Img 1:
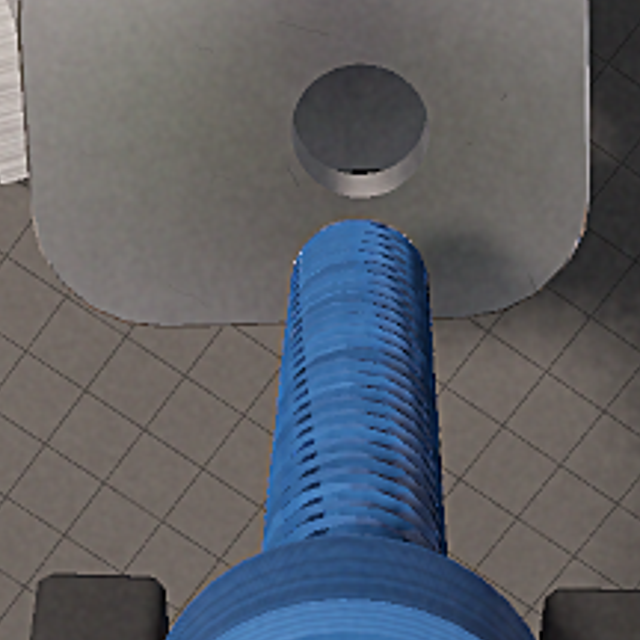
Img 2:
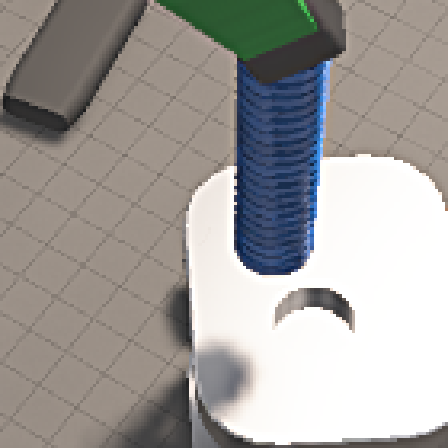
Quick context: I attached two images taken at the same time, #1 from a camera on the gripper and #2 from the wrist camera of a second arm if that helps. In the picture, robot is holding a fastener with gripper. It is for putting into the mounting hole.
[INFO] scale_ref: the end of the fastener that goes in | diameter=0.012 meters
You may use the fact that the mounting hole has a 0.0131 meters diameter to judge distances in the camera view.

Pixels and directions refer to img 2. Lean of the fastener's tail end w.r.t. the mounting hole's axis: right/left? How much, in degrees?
0°

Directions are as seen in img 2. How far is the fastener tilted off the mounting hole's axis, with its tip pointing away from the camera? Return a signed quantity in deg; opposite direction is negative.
-1
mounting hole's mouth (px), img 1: (360, 131)
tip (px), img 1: (359, 280)
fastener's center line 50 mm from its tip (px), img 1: (354, 563)
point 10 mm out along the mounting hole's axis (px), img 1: (361, 163)
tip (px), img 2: (273, 246)
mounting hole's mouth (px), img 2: (314, 320)
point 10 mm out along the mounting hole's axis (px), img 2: (318, 286)
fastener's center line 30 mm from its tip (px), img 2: (280, 113)
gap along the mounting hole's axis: 20.6 mm
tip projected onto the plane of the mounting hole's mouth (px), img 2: (269, 320)
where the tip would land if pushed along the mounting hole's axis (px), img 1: (357, 202)
